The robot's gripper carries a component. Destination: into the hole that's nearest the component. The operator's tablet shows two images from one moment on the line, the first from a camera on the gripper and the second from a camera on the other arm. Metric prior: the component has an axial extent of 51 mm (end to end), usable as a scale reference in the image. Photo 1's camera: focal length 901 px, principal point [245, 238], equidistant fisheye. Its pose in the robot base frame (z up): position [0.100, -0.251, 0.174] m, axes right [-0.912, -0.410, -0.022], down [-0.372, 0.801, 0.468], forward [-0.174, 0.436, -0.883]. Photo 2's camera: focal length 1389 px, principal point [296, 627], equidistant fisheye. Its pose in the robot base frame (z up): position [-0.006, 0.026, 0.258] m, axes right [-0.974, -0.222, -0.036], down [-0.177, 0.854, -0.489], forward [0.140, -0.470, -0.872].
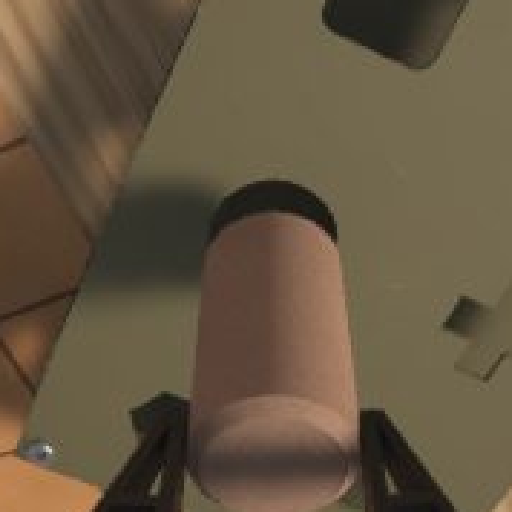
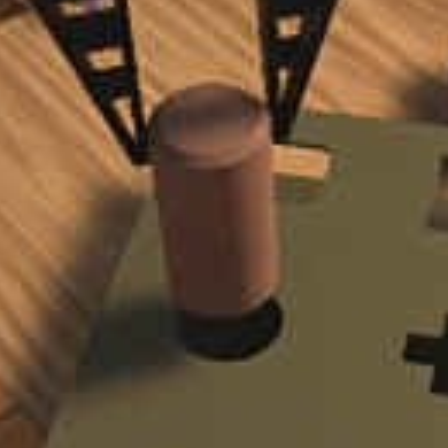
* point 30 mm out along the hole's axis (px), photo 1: [273, 324]
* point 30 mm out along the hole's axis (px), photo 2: [218, 227]
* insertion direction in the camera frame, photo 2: [0.04, 0.49, 0.87]
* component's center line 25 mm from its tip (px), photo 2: [216, 205]
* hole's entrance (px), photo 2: [229, 320]
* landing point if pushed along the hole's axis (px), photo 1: [272, 233]
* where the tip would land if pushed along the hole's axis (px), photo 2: [227, 316]
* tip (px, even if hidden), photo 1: [272, 264]
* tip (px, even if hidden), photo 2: [223, 280]

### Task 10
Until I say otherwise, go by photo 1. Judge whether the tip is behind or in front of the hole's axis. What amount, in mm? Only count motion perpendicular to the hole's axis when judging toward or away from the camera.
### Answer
1.3 mm in front

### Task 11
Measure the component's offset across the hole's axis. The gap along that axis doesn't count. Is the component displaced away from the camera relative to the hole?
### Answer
No

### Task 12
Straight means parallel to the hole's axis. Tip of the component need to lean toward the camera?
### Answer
No

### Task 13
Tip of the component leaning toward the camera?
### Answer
Yes
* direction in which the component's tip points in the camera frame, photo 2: [0.02, 0.43, 0.90]
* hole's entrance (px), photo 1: [272, 239]
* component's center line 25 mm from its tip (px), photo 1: [273, 352]
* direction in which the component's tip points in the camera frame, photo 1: [0.02, -0.53, 0.85]
